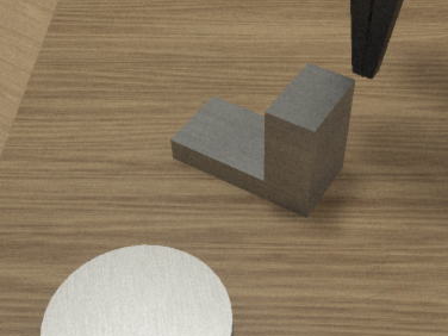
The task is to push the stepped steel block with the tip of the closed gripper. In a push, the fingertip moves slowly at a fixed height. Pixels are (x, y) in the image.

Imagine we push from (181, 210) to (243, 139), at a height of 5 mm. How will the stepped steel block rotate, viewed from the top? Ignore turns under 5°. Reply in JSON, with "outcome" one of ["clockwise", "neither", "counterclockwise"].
{"outcome": "clockwise"}
